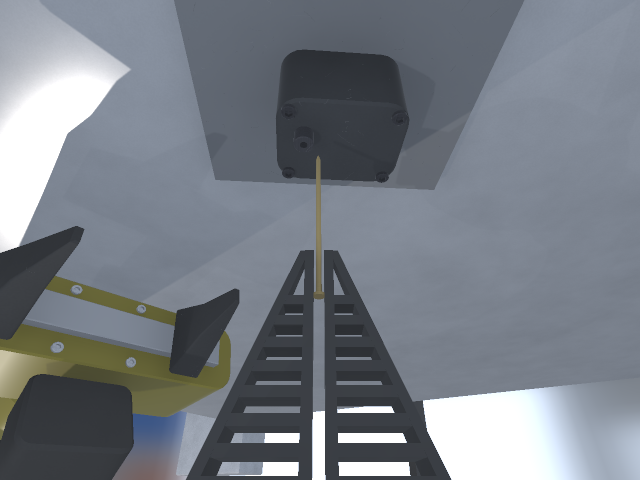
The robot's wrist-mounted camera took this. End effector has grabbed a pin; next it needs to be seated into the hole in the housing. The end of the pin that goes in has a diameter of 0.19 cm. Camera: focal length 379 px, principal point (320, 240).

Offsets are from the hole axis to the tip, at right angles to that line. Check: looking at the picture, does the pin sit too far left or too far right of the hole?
Too far right

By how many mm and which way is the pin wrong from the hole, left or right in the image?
6.2 mm right

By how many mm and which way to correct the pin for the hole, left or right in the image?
6.2 mm left
